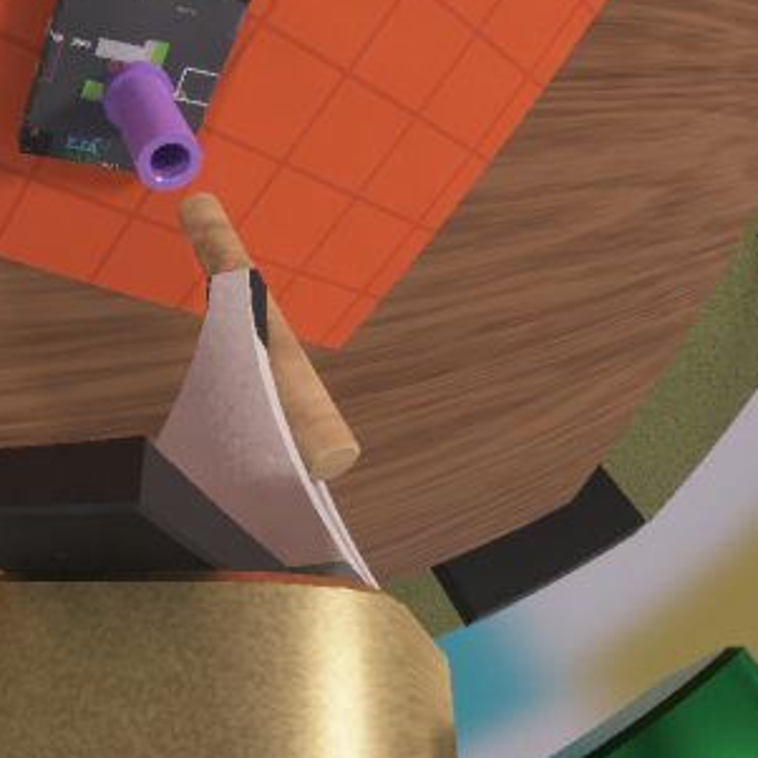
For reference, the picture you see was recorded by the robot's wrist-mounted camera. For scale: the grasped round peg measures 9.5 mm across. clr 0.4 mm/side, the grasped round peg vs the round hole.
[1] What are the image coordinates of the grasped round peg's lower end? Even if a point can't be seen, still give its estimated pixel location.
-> (197, 208)
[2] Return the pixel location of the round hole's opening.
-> (170, 162)
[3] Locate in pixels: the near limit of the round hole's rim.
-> (162, 146)
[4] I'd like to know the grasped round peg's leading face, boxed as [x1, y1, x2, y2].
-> [179, 193, 214, 223]
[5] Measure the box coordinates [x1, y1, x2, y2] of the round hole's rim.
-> [149, 144, 190, 180]
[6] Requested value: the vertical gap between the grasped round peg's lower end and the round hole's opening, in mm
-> 20.2 mm
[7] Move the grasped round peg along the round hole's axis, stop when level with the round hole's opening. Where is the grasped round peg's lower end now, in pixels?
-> (173, 160)
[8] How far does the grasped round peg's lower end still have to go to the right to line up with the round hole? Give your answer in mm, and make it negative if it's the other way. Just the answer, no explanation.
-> -0.8
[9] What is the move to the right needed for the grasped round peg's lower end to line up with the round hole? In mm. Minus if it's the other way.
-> -0.8
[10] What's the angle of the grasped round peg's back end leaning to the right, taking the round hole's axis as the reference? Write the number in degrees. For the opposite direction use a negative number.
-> 0
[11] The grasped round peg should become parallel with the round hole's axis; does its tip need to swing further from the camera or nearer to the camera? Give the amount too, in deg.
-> 0°
